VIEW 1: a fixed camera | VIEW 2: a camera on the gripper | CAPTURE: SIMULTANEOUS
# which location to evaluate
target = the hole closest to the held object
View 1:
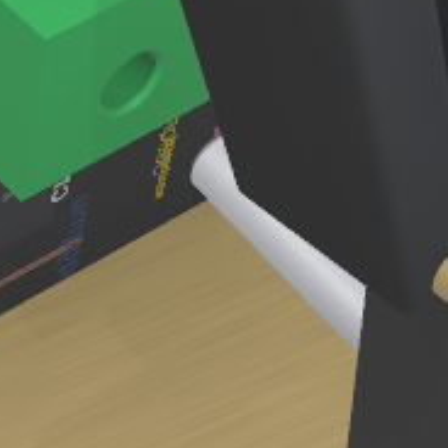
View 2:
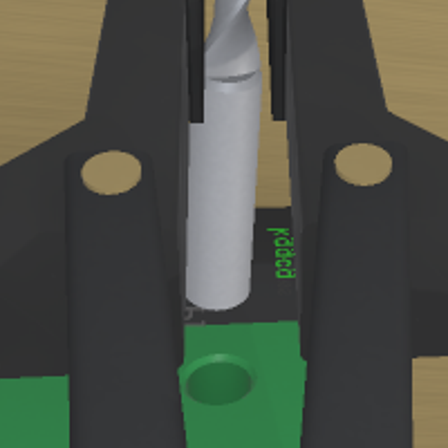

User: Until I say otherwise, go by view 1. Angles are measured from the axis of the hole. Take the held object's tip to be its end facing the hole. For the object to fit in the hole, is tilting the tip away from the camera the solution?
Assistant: No

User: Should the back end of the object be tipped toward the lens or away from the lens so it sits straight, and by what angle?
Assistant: Away from the lens, 2°

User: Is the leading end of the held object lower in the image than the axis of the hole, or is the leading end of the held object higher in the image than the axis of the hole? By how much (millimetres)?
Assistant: 0 mm

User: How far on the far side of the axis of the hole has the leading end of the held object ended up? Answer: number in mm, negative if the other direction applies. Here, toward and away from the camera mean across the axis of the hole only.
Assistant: -1

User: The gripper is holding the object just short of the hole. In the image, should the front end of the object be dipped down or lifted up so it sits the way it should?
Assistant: down
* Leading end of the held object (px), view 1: (215, 154)
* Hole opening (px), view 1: (131, 84)
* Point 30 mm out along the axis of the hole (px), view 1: (321, 255)
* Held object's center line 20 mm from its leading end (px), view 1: (338, 278)
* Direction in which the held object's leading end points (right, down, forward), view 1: [-0.50, -0.66, 0.56]
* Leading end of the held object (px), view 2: (216, 294)
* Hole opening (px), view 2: (218, 379)
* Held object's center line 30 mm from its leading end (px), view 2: (227, 76)
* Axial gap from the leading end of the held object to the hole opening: 14 mm
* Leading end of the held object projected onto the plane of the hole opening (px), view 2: (218, 383)
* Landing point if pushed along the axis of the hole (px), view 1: (132, 80)

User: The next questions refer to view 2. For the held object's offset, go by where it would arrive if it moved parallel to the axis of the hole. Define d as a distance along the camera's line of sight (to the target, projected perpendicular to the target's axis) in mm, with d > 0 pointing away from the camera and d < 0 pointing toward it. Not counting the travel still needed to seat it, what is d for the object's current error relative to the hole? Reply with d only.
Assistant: -1
